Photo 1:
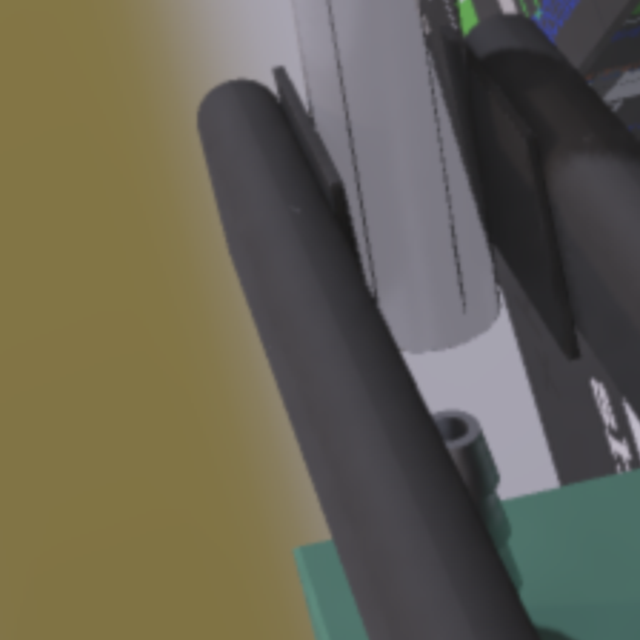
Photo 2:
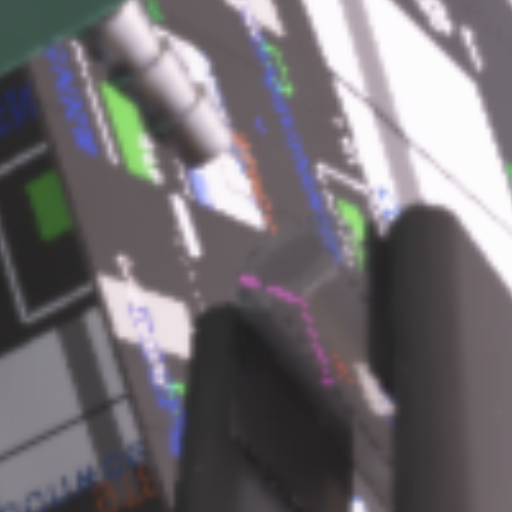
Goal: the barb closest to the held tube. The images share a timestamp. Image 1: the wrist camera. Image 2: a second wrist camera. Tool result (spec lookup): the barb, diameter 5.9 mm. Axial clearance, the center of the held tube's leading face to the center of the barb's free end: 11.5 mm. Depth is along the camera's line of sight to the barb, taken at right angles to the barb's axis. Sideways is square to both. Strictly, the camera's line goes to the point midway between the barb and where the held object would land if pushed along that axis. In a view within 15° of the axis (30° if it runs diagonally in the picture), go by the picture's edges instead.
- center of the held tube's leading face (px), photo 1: [421, 309]
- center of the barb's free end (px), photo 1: [448, 429]
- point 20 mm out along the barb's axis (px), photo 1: [398, 199]
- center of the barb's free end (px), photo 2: [209, 150]
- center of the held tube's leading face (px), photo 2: [291, 260]
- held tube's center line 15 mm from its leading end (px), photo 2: [380, 389]
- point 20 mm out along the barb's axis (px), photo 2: [345, 324]
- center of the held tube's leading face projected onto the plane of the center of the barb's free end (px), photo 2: [210, 157]
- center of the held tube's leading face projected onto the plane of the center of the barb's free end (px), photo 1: [450, 439]
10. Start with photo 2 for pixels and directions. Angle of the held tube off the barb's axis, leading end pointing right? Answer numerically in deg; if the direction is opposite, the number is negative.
3
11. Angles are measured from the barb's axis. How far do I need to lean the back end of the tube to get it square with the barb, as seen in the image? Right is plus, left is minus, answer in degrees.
3°
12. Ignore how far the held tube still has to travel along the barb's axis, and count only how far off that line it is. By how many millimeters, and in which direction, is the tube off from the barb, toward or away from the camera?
1 mm toward the camera
